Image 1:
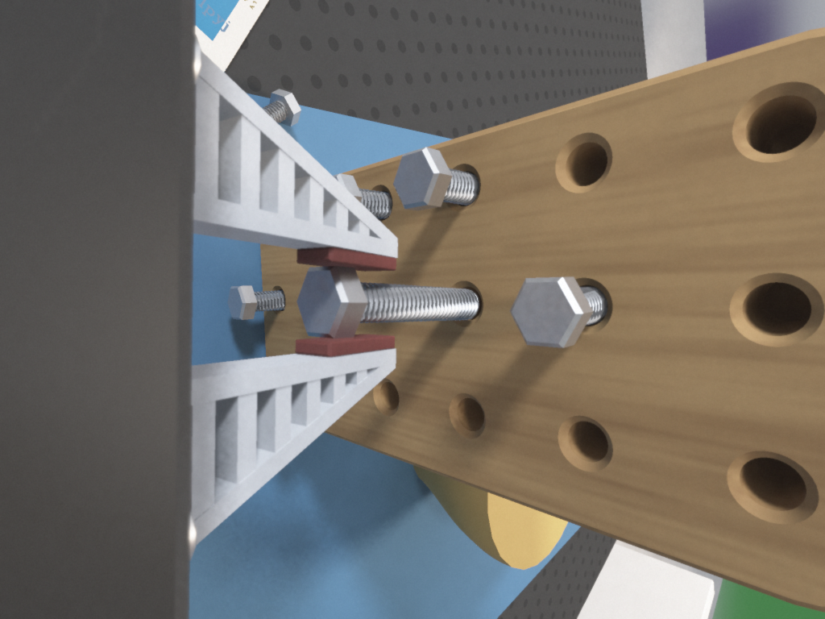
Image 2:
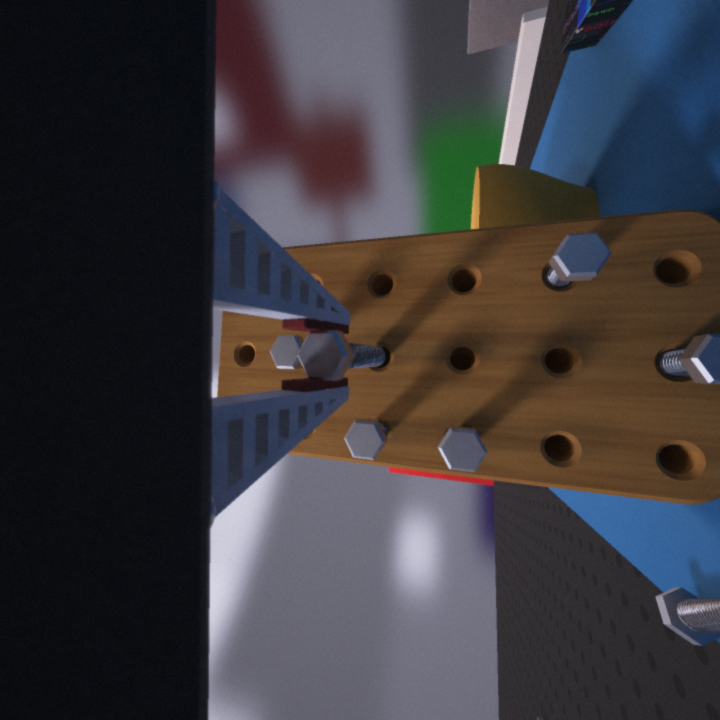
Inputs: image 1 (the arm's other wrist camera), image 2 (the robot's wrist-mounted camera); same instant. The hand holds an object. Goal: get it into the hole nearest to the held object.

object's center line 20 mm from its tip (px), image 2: (357, 355)
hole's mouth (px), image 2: (378, 356)
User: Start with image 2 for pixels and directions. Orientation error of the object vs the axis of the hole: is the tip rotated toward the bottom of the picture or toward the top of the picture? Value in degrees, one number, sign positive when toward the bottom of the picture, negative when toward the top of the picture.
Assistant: -4
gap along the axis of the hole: 0.0 cm
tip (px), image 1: (466, 304)
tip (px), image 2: (376, 356)
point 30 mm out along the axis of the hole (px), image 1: (375, 312)
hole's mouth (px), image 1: (464, 303)
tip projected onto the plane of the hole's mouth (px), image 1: (467, 304)
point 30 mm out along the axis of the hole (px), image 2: (356, 349)
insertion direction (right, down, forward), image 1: [0.70, -0.07, 0.72]
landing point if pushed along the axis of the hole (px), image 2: (376, 356)
